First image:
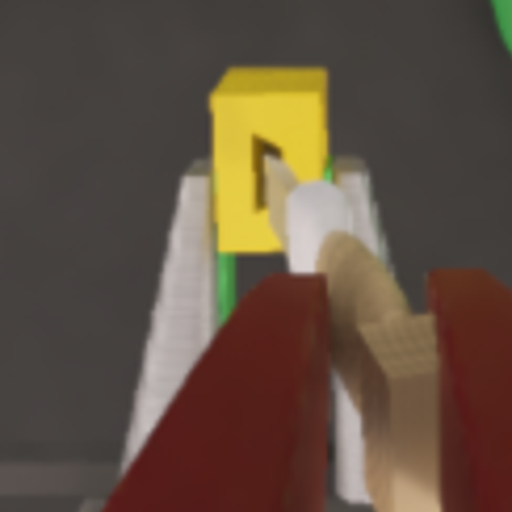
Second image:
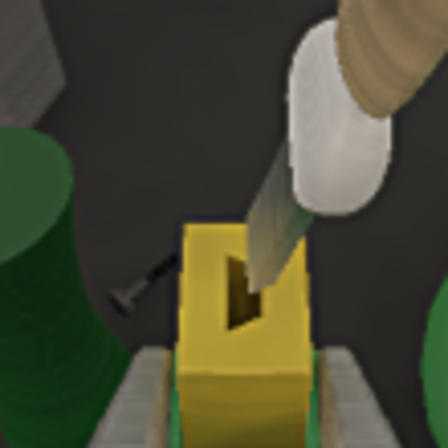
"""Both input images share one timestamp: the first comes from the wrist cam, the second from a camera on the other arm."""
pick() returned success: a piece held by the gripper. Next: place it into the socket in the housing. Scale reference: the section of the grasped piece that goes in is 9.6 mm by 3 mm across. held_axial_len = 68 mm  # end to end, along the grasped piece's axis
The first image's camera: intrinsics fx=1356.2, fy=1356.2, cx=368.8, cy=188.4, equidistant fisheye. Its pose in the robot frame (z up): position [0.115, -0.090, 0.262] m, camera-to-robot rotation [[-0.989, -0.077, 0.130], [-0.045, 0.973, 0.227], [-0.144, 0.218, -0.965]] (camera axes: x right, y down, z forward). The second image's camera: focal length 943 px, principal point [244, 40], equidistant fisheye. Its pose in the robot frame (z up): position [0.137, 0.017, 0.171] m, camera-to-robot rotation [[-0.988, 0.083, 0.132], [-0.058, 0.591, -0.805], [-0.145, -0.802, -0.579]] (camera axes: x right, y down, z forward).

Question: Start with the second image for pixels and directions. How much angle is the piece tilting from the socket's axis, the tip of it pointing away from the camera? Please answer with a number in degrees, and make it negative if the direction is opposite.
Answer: 8
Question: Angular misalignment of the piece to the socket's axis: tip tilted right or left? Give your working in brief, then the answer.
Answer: Tip at [259, 259]
30 mm back along its center line: [357, 74]
If it were straight, that would be at [262, 34]
The difference has a component of 93.4 px right
At about 11.6 px/mm, that's 93.4 / 11.6 = 8.1 mm
Its back end leans asin(8.1 / 30) = 16° that way, so its tip points left
Answer: left
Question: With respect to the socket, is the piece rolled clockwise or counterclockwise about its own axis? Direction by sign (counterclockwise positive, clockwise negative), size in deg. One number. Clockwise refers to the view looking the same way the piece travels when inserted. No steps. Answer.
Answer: 3
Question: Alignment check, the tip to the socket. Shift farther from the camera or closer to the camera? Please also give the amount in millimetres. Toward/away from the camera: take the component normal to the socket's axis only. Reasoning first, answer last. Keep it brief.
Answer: The second image: tip at [259, 259], socket at [244, 292]
The first image: tip at [276, 186], socket at [267, 173]
Let g be the gap along the axis, d the offset away from the second image's camera, and s the offset to the right in the second image
s ≈ 1.6 mm
In the second image it looks 3.5 mm out along the axis: 0.62 g + 0.78 d - 0.01 s = 3.5
In the first image it looks 1.2 mm out along the axis: 0.23 g - 0.92 d - 0.32 s = 1.2
Solving: g = 6.1 mm, d = -0.3 mm
Answer: 0.3 mm farther
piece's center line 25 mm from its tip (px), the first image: [322, 261]
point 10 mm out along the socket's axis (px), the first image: [262, 190]
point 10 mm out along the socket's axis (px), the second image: [244, 233]
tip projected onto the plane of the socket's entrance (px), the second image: [258, 294]
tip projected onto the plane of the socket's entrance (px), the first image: [279, 176]
